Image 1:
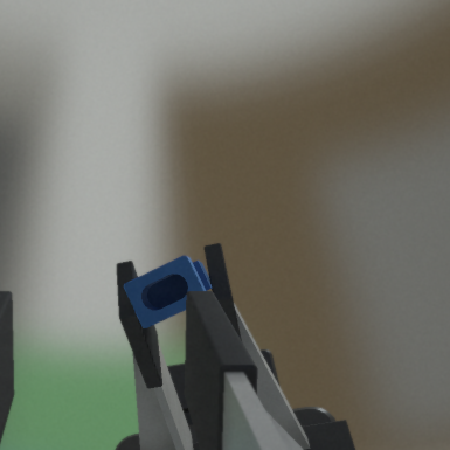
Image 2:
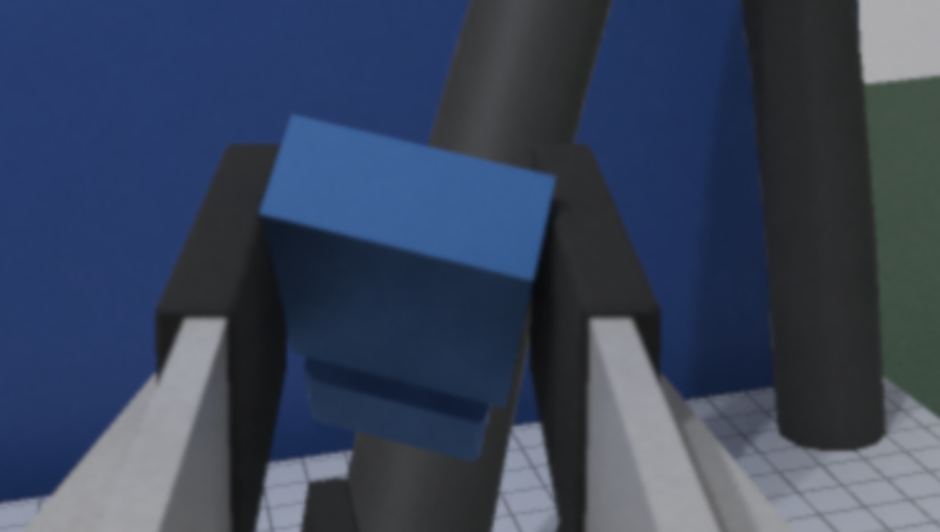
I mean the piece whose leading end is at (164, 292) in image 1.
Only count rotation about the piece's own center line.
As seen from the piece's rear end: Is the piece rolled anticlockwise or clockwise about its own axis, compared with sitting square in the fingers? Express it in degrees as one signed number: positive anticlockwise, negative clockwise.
-14
